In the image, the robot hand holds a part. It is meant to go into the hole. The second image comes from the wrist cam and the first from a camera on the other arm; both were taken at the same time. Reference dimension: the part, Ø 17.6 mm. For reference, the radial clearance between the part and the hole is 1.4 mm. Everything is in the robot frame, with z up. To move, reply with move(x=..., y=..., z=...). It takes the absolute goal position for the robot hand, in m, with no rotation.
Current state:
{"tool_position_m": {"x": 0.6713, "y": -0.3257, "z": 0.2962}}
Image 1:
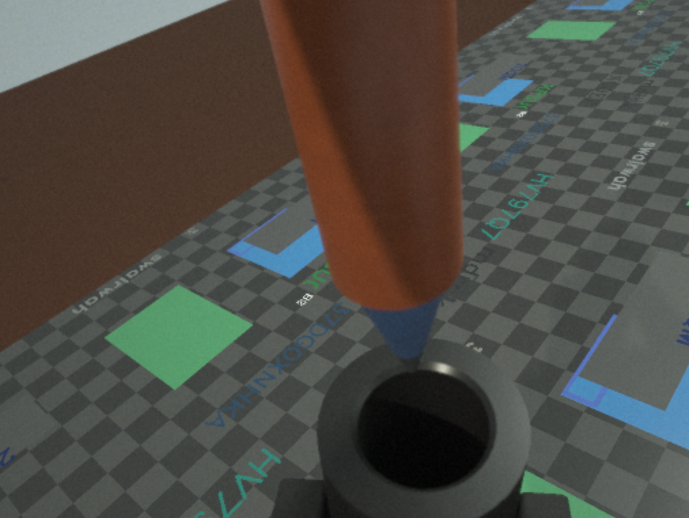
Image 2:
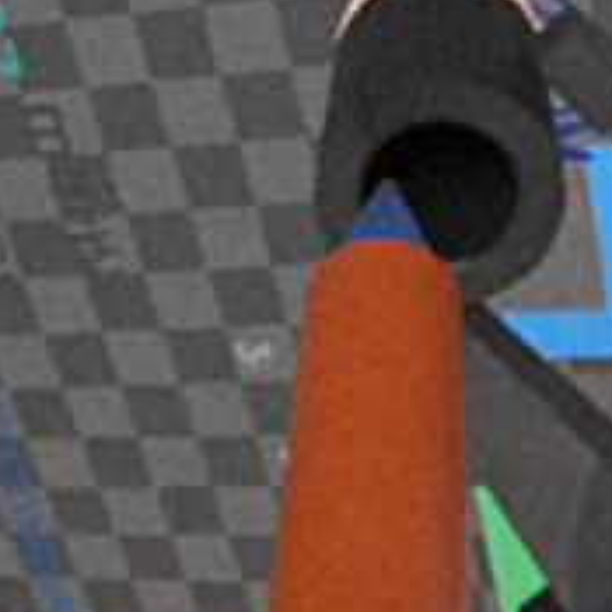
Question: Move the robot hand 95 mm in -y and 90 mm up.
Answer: move(x=0.6713, y=-0.4207, z=0.3862)
